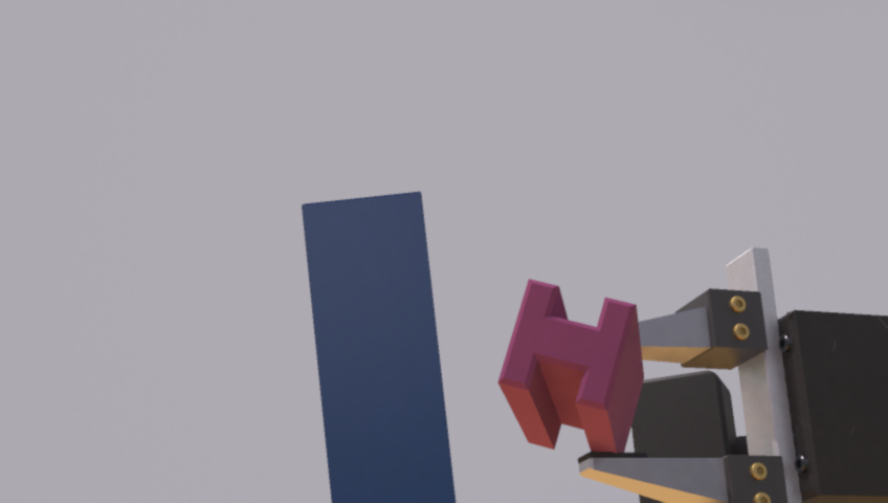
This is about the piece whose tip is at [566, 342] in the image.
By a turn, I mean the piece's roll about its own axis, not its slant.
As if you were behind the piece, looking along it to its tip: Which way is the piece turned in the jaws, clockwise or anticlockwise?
Anticlockwise
